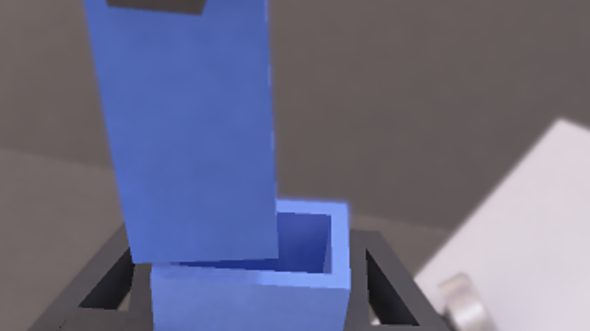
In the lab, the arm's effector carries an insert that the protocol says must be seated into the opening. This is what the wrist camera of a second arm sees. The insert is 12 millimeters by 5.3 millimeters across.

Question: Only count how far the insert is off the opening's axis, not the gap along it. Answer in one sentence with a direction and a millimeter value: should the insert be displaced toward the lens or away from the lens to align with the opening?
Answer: It should be displaced 1.7 mm away from the lens.
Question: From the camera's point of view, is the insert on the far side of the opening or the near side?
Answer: The near side
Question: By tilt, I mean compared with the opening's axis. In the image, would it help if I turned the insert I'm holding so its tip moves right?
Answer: No
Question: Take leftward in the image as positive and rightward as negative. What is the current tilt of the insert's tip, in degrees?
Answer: -5°
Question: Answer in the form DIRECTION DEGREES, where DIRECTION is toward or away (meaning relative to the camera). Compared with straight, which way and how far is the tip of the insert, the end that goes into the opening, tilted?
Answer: toward 4
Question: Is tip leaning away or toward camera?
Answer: toward
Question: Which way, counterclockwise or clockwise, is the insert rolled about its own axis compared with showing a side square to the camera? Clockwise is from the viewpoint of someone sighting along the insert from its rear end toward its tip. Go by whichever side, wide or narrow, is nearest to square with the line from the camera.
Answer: clockwise
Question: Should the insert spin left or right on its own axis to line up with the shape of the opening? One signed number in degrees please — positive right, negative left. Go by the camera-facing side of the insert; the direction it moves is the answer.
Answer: -2
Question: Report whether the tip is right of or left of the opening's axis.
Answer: left
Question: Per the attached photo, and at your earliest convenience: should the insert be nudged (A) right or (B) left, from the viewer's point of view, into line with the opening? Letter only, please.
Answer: A
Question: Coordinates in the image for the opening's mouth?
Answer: [252, 239]
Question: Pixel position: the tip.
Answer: [207, 243]
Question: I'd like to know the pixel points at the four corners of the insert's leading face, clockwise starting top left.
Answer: [146, 229], [270, 225], [271, 258], [142, 262]
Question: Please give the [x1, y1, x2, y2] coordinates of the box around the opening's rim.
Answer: [170, 206, 332, 274]
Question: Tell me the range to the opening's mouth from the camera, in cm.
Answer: 8.1 cm
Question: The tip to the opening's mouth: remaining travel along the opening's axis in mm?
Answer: 1.2 mm
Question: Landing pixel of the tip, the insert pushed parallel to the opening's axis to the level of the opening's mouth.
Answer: [207, 252]
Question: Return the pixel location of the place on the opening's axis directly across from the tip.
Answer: [253, 230]
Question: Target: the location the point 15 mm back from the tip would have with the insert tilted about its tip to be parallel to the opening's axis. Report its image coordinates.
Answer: [207, 107]
